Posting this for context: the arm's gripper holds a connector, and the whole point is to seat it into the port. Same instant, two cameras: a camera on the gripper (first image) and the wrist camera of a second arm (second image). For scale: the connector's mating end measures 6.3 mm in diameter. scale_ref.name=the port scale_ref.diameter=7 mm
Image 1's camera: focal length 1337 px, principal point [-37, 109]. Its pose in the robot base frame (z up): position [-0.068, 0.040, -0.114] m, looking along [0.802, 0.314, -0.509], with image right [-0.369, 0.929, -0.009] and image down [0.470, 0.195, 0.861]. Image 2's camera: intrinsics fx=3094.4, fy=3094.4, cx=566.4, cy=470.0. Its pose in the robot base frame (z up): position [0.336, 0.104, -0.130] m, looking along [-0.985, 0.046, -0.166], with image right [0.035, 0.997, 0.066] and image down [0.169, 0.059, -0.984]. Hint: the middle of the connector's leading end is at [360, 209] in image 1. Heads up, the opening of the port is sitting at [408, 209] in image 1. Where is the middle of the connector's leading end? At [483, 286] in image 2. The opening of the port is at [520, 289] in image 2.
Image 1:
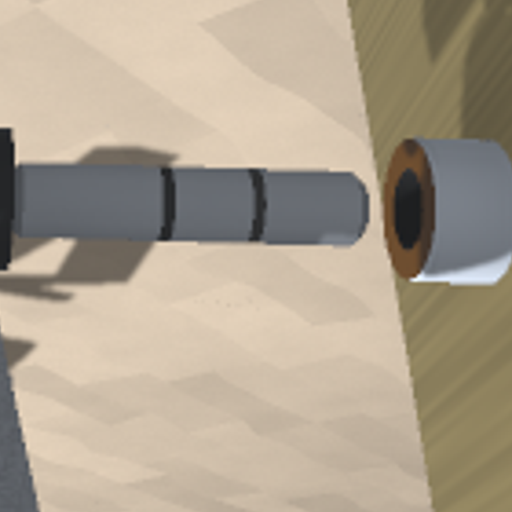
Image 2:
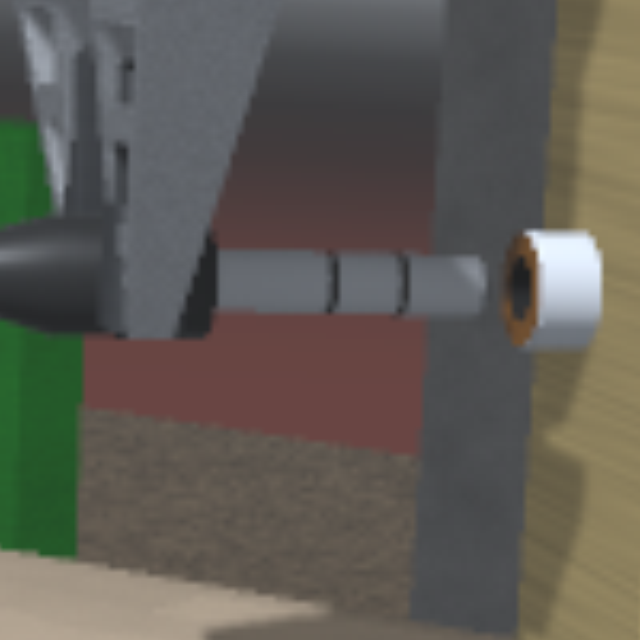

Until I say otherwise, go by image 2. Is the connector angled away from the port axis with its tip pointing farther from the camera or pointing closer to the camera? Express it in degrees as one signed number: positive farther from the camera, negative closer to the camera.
0.0
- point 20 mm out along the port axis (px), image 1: [175, 202]
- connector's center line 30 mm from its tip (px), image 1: [8, 199]
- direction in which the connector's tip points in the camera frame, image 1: [1.00, 0.03, 0.04]
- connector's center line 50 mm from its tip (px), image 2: [5, 273]
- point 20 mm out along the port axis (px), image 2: [337, 285]
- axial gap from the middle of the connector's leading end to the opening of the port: 4.1 mm
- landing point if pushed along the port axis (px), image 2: [520, 287]
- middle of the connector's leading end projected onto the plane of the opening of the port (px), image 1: [408, 210]
